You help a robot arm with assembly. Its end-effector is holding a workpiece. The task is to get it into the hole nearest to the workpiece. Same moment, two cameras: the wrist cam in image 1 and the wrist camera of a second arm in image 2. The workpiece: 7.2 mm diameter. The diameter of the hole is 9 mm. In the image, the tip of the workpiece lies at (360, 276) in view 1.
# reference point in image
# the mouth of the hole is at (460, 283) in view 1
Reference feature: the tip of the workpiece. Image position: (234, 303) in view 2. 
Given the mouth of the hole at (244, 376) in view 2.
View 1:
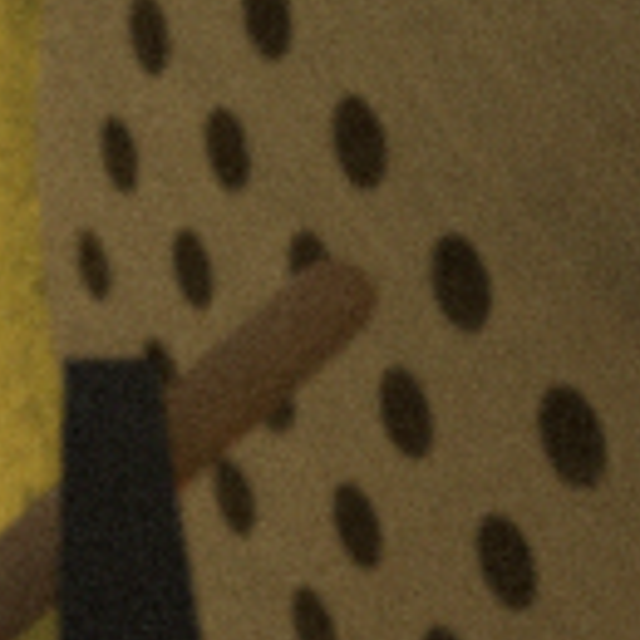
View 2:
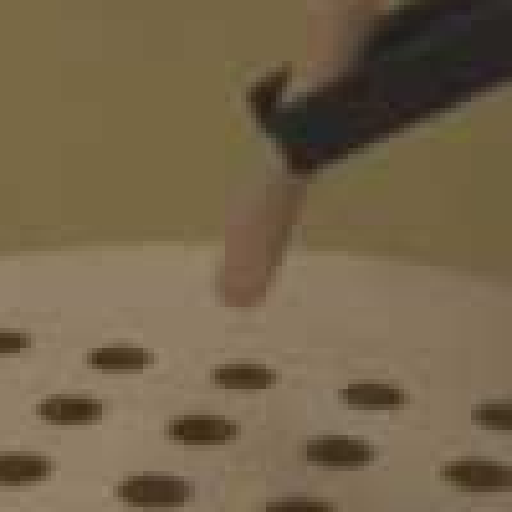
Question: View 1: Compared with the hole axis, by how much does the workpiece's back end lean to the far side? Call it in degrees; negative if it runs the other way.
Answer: -4
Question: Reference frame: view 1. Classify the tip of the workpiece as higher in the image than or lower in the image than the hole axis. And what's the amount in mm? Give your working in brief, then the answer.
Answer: Tip at (360, 276), hole at (460, 283)
Gap along the axis ≈ 9.4 mm
Pushed straight in, it lands at (454, 251)
Its miss has a component of 32.9 px toward the top of the picture
Scale that way ≈ 11.65 px/mm
Offset = 32.9 / 11.65 = 2.8 mm
=> higher, 2.8 mm
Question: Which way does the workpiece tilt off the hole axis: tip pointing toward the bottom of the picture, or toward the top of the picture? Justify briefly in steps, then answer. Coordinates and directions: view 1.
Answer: Tip at (360, 276)
30 mm back along its center line: (115, 491)
If it were straight, that would be at (41, 360)
The difference has a component of 145.8 px toward the bottom of the picture
At about 12.51 px/mm, that's 145.8 / 12.51 = 11.7 mm
Its back end leans asin(11.7 / 30) = 23° that way, so its tip points toward the top of the picture
=> up
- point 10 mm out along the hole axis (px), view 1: (361, 310)
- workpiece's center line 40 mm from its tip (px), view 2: (329, 54)
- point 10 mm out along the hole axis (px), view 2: (245, 306)
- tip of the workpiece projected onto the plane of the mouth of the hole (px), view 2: (233, 369)
